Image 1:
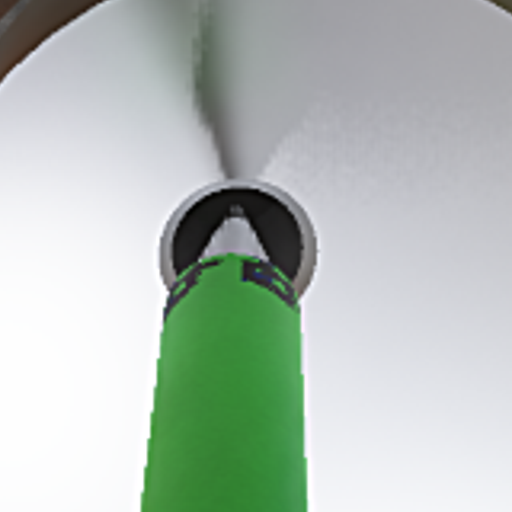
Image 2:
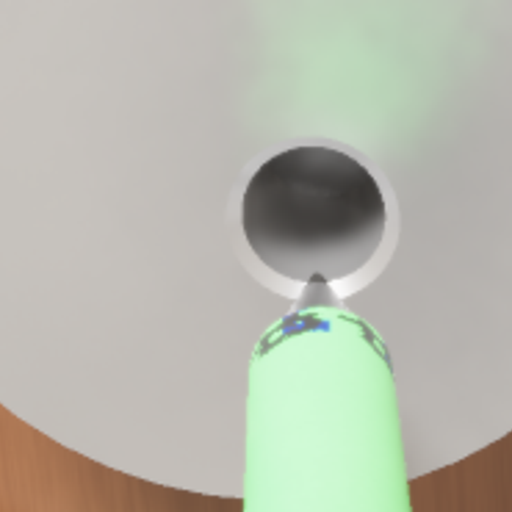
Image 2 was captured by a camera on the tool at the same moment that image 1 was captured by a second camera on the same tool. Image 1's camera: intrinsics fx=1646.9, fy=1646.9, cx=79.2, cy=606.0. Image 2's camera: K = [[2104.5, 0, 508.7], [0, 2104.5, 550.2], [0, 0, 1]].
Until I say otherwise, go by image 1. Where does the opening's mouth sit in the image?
(237, 256)
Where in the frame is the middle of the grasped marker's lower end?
(236, 211)
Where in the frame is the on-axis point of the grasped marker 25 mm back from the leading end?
(232, 297)
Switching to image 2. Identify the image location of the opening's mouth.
(313, 220)
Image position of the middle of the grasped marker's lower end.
(317, 278)
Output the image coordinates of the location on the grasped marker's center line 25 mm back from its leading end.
(320, 357)
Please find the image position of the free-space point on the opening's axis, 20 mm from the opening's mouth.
(305, 284)
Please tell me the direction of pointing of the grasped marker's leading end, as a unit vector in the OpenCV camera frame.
[-0.10, -0.45, 0.89]
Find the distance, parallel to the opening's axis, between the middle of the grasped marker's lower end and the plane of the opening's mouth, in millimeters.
1.8 mm
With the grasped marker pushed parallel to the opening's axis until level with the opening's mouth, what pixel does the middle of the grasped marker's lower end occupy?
(317, 273)
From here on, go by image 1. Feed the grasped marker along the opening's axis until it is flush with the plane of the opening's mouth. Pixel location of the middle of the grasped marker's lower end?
(235, 206)
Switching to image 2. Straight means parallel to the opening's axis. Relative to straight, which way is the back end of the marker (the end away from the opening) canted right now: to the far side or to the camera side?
Camera side
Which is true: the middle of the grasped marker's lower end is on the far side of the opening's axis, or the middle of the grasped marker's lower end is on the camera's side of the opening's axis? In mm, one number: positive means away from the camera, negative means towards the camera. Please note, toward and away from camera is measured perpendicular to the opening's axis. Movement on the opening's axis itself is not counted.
6.3
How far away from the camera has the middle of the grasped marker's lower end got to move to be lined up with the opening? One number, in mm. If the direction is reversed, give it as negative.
-6.3
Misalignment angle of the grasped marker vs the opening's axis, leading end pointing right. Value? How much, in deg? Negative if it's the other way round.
-2.9
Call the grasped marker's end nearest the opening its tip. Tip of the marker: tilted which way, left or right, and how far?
2.9° to the left
